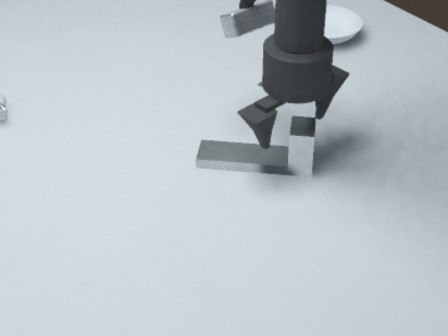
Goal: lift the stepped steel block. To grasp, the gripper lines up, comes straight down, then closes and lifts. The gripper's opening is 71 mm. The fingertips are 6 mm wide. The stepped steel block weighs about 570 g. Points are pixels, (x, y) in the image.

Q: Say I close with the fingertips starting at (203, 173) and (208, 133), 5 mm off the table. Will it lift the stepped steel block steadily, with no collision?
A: No.
